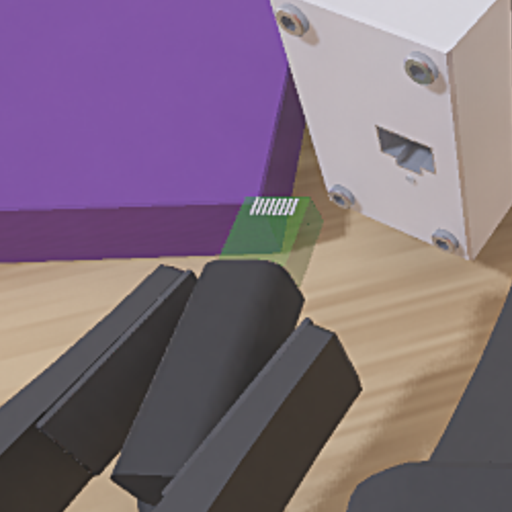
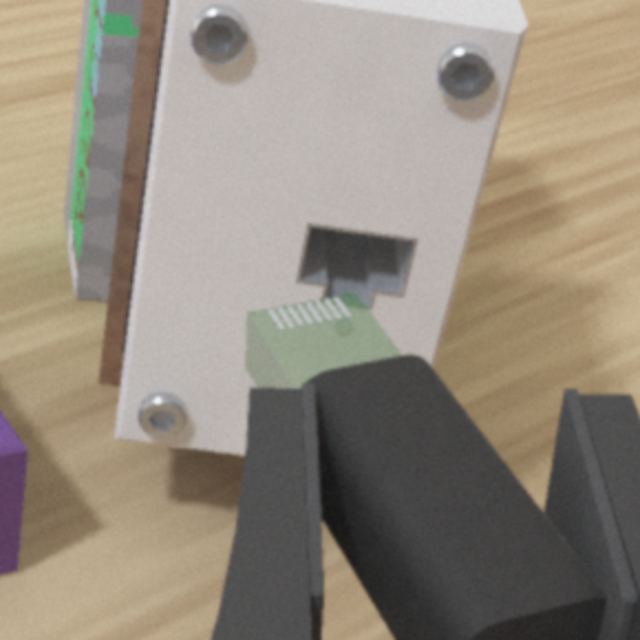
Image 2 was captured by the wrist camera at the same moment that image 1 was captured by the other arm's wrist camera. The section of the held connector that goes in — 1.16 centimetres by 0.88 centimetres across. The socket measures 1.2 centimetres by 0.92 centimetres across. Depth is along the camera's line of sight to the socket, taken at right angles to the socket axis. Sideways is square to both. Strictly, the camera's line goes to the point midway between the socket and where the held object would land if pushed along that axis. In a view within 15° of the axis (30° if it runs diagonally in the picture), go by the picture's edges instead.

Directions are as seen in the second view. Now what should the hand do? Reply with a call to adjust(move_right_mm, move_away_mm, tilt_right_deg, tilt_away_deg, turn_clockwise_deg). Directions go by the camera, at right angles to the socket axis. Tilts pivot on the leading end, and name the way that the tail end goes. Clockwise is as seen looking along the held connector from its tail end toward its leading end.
adjust(6.6, 6.1, -20, -6, 8)
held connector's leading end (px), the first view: (285, 208)
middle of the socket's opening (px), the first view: (406, 149)
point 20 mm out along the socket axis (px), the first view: (342, 223)
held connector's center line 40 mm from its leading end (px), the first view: (198, 429)
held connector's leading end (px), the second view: (299, 328)
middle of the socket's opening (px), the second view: (356, 260)
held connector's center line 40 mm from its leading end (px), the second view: (479, 593)
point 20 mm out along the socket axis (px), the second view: (365, 353)
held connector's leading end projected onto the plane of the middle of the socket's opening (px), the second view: (295, 217)
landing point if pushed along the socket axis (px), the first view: (367, 120)
